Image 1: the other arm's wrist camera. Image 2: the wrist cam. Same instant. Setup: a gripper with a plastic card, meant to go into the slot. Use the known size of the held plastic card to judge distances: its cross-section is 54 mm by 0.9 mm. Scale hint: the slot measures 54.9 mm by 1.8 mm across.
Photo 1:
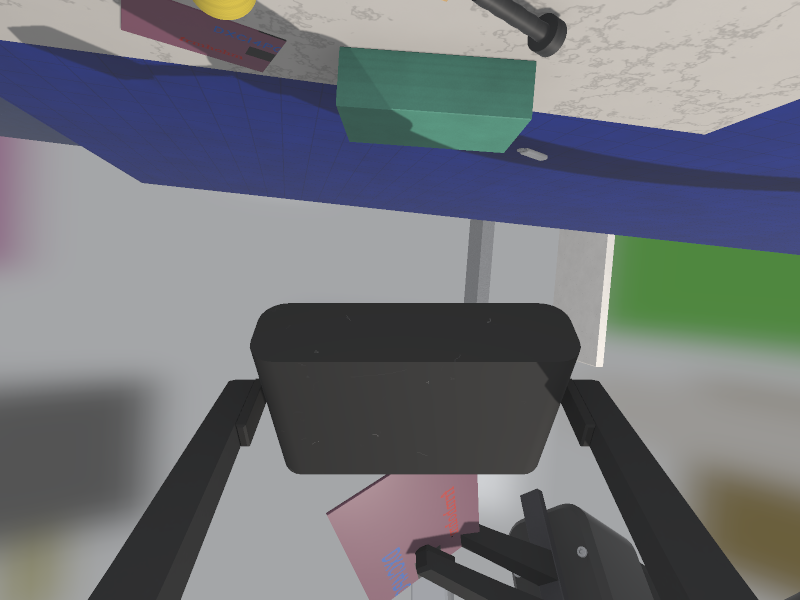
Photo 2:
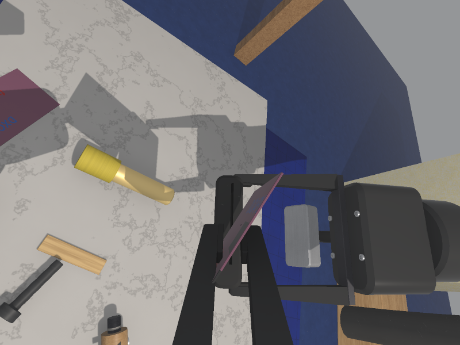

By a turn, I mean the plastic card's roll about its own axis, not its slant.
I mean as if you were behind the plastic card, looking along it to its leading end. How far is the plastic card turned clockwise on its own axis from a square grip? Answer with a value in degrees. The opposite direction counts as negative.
32

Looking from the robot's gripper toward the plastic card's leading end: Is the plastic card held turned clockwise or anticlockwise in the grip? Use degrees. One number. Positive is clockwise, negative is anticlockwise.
32

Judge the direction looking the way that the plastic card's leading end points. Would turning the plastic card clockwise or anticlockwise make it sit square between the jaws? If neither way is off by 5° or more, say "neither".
anticlockwise
